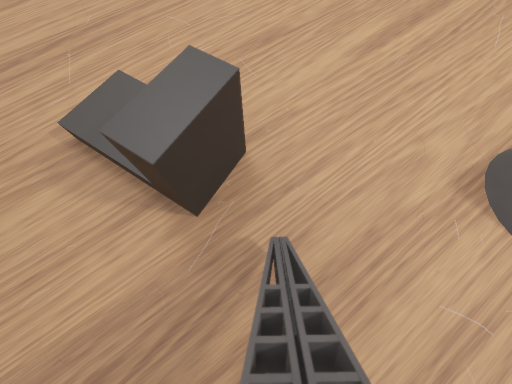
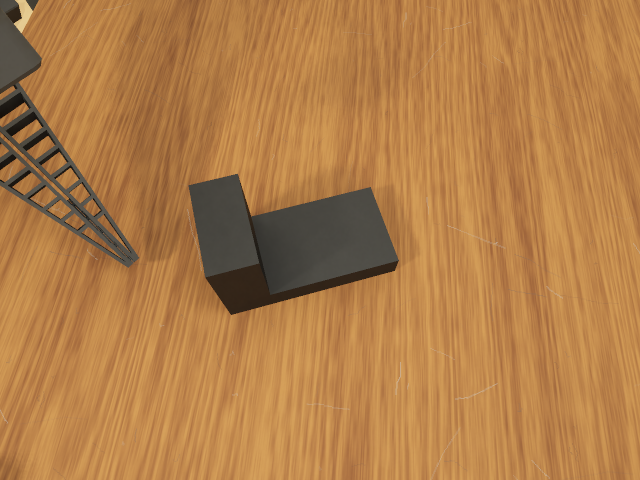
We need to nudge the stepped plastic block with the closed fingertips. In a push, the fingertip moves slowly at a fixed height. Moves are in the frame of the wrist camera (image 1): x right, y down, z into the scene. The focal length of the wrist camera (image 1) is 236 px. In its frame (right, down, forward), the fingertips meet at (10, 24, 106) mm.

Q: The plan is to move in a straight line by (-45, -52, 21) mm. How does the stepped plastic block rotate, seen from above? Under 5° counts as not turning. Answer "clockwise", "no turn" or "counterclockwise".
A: counterclockwise

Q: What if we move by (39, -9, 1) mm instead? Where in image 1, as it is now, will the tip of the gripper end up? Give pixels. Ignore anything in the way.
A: (363, 225)

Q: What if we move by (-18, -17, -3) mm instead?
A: (238, 207)
